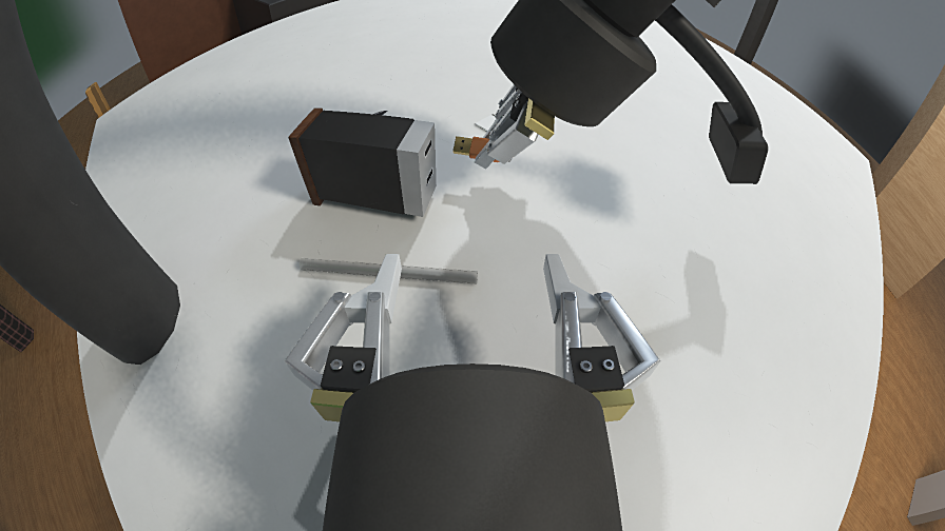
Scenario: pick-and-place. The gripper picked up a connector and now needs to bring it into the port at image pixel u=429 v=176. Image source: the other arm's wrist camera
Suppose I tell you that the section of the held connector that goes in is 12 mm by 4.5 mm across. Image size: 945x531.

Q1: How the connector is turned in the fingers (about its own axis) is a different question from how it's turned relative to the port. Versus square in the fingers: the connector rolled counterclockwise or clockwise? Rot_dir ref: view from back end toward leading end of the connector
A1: Counterclockwise
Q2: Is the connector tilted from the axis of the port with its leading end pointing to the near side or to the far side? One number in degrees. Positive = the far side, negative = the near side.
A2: -2
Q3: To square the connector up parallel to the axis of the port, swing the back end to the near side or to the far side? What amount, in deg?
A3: Near side, 2°
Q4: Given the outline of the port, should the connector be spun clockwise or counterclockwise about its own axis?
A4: Clockwise
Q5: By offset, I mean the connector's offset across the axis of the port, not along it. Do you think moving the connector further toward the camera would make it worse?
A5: No
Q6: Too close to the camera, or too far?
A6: Too far.
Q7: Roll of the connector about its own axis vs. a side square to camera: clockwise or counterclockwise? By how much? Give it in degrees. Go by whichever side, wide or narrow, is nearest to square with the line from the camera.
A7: Unclear from this view: somewhere between 26° clockwise and 4° counterclockwise. I'd look again from closer, or from another side.
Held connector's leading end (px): [454, 144]
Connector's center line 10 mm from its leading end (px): [468, 146]
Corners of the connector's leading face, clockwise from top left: [455, 135], [456, 138], [453, 153], [452, 151]
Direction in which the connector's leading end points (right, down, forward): [-0.98, -0.18, 0.06]
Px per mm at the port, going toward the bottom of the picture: 1.5
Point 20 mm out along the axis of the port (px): [459, 182]
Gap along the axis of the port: 8.1 mm
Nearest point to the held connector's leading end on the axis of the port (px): [441, 178]
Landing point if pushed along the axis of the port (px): [443, 142]
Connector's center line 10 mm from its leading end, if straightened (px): [468, 147]
